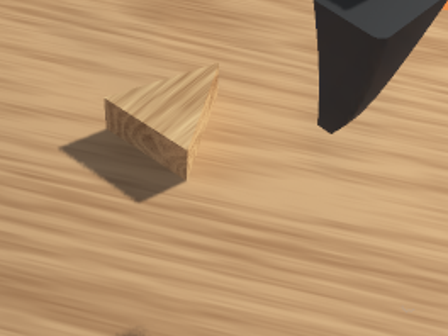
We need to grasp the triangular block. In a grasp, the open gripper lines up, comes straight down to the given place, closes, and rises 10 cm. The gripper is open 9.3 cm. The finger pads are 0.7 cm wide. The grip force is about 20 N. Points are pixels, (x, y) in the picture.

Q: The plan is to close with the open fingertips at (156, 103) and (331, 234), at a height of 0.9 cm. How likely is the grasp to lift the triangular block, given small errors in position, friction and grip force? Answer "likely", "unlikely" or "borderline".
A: unlikely
